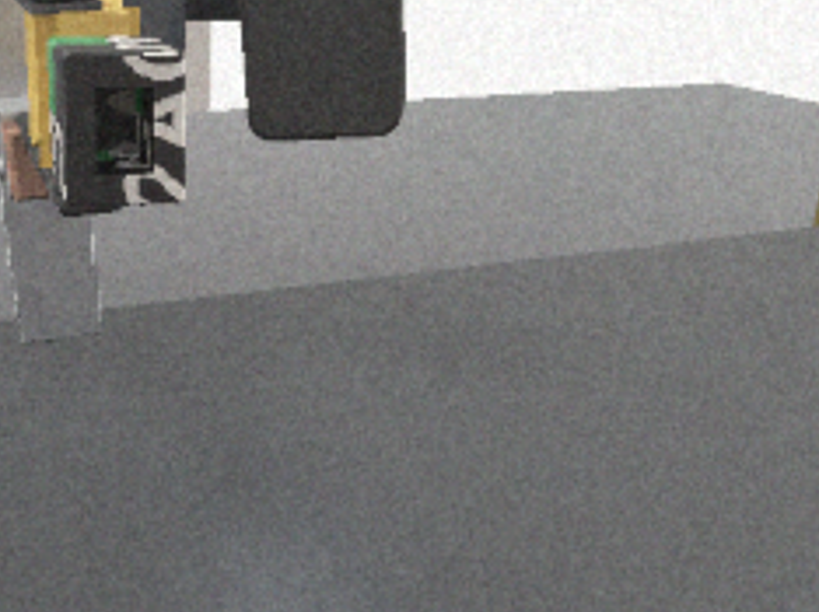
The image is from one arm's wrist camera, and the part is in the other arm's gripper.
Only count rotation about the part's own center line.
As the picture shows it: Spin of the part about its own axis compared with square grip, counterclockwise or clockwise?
Clockwise
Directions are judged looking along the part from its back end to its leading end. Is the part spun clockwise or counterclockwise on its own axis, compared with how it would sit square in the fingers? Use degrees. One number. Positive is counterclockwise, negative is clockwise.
5.4
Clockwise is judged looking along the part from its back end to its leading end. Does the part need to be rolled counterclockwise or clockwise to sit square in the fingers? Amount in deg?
Clockwise, 5.4°
